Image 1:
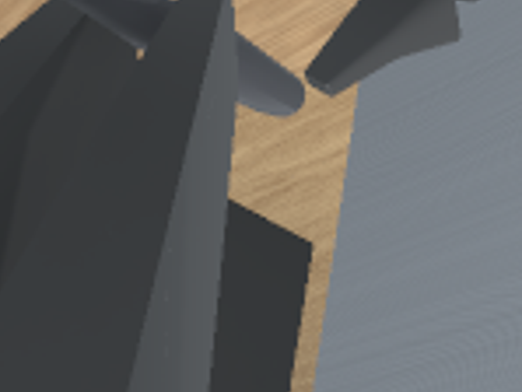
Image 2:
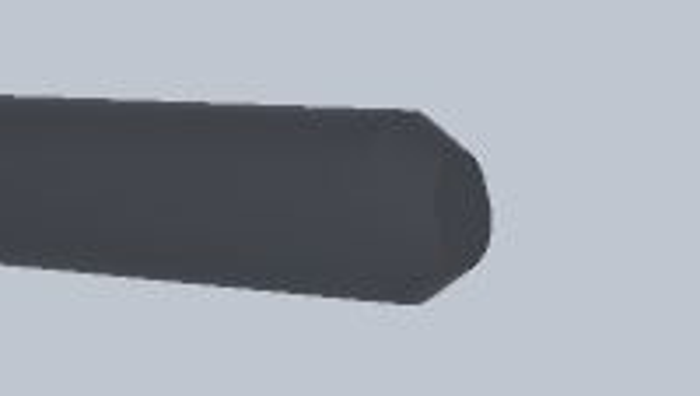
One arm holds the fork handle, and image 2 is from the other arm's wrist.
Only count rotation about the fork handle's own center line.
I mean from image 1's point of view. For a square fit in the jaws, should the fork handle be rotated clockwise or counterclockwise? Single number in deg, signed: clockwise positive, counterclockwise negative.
-11

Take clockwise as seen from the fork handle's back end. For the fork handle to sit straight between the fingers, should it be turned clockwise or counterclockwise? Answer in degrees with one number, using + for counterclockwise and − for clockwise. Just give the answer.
11

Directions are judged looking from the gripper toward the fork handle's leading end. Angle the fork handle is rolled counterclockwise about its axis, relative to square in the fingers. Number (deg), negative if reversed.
-11

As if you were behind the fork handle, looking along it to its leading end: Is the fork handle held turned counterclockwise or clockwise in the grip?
clockwise
